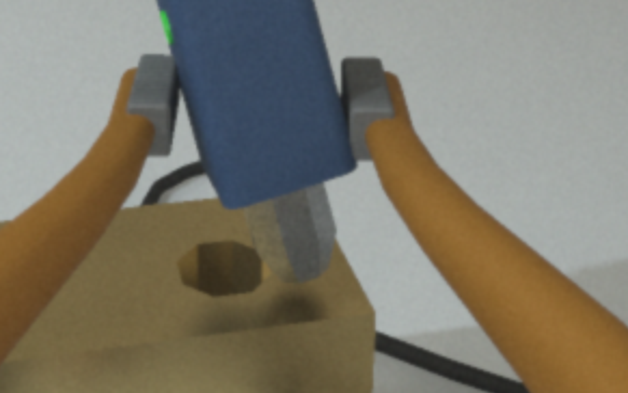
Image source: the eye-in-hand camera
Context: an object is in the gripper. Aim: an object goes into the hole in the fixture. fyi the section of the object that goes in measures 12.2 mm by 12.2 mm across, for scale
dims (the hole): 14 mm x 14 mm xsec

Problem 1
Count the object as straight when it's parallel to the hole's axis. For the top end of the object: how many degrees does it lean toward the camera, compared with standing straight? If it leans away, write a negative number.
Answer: -11°

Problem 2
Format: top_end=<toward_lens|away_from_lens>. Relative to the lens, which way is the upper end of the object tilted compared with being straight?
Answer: top_end=away_from_lens

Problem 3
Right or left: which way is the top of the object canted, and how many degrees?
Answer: Left, 15 degrees

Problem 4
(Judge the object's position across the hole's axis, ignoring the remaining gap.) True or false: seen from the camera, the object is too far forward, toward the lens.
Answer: True

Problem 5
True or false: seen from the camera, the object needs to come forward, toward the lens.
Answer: False

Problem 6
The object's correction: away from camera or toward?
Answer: Away from the camera.

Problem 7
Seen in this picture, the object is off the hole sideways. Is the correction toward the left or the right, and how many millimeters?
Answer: Toward the left, 12.3 mm
